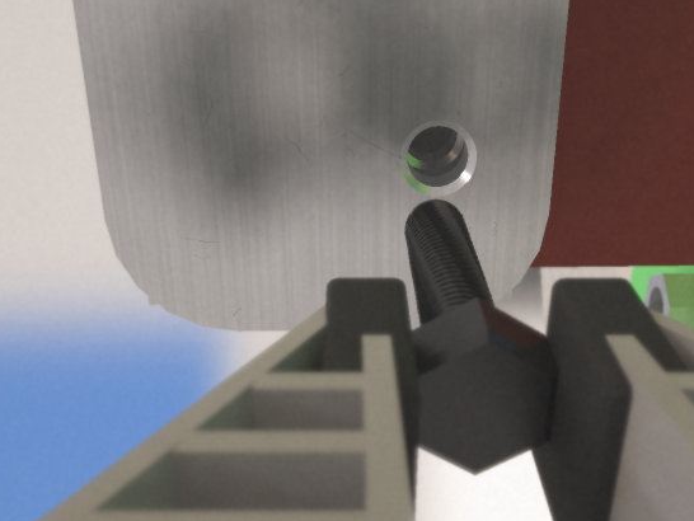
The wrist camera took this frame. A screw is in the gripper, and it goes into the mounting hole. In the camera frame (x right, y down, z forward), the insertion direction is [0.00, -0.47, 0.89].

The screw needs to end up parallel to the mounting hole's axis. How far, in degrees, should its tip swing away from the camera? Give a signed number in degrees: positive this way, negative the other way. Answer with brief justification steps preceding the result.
Tip at (434, 227)
30 mm back along its center line: (459, 322)
If it were straight, that would be at (459, 322)
The difference has a component of 0.0 px nearer to the camera
At about 8.93 px/mm, that's 0.0 / 8.93 = 0.0 mm
Its back end leans asin(0.0 / 30) = 0° that way
So: 0

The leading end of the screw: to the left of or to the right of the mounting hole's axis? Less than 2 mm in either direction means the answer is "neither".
left

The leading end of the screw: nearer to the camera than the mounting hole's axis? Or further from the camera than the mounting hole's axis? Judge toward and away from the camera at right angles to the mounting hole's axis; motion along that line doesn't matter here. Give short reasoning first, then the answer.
Tip at (434, 227), mounting hole at (438, 158)
Gap along the axis ≈ 24.4 mm
Pushed straight in, it lands at (421, 176)
Its miss has a component of 11.6 px further from the camera
Scale that way ≈ 6.33 px/mm
Offset = 11.6 / 6.33 = 1.8 mm
So: further

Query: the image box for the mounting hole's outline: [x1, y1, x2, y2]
[407, 127, 468, 188]

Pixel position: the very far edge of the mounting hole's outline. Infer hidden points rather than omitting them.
(446, 187)

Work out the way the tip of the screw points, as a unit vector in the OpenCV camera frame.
[0.00, -0.47, 0.89]

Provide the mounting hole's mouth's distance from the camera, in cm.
14.1 cm
